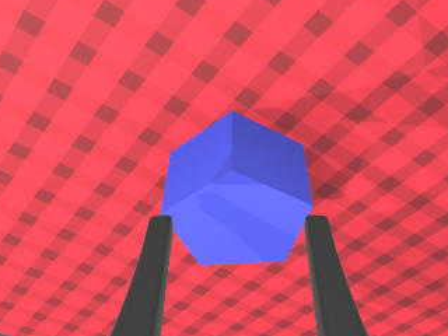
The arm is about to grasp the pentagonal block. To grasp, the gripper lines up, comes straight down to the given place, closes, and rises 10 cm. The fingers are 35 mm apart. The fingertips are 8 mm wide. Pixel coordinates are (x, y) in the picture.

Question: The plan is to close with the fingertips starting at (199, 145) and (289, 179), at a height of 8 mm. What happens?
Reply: A finger hits the pentagonal block on the way in.
